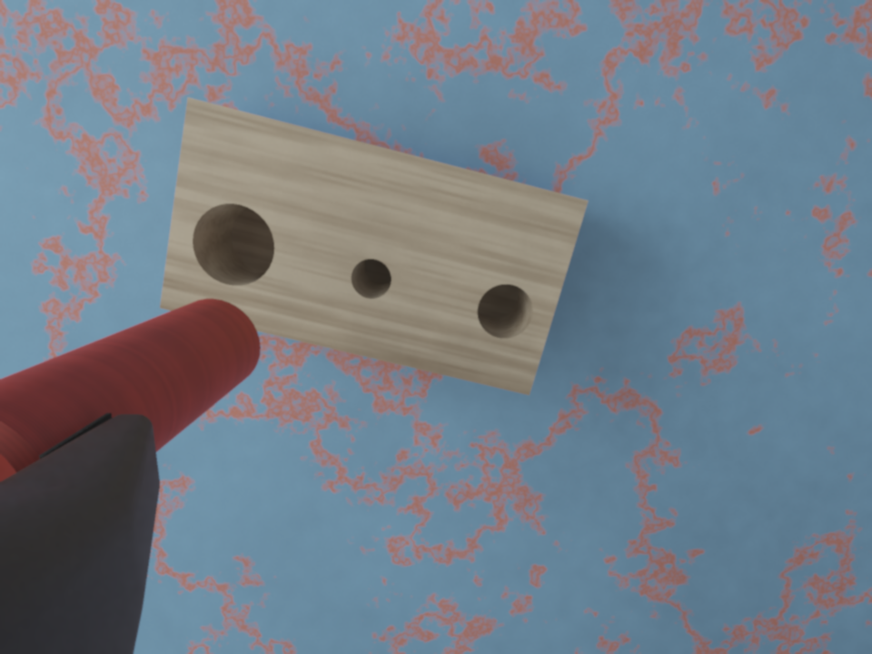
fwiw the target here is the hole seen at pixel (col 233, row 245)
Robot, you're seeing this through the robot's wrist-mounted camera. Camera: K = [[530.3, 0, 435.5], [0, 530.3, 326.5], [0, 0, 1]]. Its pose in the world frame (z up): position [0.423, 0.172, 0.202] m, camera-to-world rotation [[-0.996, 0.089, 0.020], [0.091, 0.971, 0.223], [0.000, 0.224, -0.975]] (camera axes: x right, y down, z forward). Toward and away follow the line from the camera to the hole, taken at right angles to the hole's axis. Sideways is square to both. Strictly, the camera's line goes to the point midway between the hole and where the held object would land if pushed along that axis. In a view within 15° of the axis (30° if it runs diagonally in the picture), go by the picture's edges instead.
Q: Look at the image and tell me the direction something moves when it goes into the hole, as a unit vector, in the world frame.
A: [0.00, 0.00, -1.00]
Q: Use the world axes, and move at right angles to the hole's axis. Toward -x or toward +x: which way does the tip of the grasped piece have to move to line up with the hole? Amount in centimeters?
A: +x, 0.54 cm
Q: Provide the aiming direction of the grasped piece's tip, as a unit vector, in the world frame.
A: [-0.08, -0.02, -1.00]
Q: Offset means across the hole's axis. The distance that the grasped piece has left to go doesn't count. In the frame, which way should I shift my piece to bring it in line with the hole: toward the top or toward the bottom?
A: top
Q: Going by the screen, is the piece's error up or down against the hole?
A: The error is down on the screen.
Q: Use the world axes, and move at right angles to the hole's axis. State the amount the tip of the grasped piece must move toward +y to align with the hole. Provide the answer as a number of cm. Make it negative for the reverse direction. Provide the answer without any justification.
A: -2.34
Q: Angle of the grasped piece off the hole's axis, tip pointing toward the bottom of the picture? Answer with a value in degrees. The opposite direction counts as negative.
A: 0
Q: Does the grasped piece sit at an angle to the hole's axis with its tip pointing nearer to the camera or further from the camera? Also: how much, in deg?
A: Nearer, 5°
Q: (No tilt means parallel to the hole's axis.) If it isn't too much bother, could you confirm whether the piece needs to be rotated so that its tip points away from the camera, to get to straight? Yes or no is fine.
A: Yes
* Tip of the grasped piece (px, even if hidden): (219, 341)
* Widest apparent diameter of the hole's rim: 85 px
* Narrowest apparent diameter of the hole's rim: 78 px
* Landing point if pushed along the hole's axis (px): (261, 314)
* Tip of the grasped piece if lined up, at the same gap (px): (182, 255)
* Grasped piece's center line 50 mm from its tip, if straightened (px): (105, 413)
